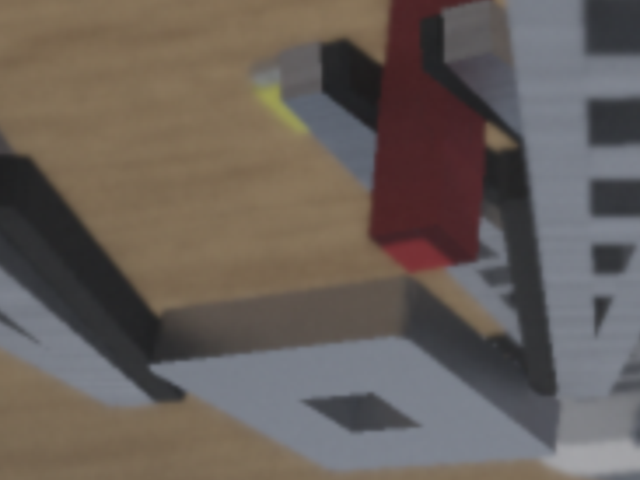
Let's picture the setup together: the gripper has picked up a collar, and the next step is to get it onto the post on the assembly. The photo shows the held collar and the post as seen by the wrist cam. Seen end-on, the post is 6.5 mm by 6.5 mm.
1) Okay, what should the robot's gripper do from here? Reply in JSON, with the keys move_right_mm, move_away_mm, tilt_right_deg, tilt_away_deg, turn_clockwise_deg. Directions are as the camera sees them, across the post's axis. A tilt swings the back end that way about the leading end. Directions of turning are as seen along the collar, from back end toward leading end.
{"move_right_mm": 3.4, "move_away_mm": -2.1, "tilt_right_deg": 4, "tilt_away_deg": 0, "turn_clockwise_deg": 3}
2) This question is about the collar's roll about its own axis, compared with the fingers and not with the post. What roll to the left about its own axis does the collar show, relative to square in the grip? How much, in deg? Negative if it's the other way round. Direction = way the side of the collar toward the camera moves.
25
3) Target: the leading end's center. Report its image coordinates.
(371, 357)
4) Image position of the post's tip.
(423, 249)
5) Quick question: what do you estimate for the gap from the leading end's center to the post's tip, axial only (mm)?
9.0 mm
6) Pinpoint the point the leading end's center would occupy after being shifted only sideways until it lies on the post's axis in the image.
(415, 351)
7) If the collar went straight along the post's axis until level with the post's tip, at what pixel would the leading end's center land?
(380, 256)
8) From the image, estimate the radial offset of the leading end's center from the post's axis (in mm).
4.0 mm
